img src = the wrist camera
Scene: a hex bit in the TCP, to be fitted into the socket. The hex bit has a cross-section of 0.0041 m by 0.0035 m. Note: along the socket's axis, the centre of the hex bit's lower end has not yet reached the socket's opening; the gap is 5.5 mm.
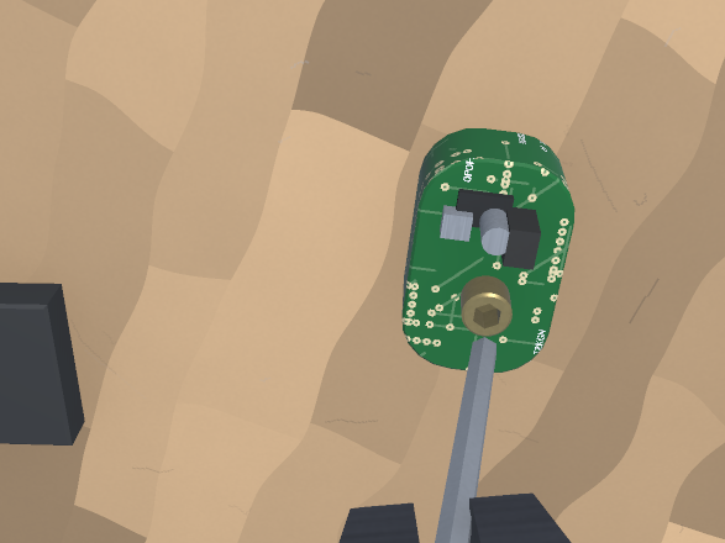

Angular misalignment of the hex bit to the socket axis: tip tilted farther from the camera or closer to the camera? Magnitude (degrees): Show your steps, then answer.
If it were straight, the hex bit would be seen about 33° from end-on
It's seen about 29° from end-on
Its back end leans 33 - 29 = 4° closer to the camera, so its tip points farther from the camera
Answer: 4 deg farther
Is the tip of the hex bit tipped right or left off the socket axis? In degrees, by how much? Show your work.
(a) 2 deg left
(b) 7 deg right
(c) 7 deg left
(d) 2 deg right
Tip at (484, 348)
30 mm back along its center line: (465, 465)
If it were straight, that would be at (496, 480)
The difference has a component of 29.8 px left
At about 8.16 px/mm, that's 29.8 / 8.16 = 3.7 mm
Its back end leans asin(3.7 / 30) = 7° that way, so its tip points right
Answer: b
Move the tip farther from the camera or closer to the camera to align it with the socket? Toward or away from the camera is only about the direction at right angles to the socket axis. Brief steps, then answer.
Tip at (484, 348), socket at (487, 316)
Gap along the axis ≈ 5.5 mm
Pushed straight in, it lands at (482, 329)
Its miss has a component of 12.5 px farther from the camera
Scale that way ≈ 5.54 px/mm
Offset = 12.5 / 5.54 = 2.3 mm
Answer: closer
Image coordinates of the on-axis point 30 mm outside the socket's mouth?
(499, 437)
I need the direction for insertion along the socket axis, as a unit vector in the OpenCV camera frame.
[0.07, -0.44, 0.90]
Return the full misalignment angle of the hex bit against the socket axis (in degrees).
8
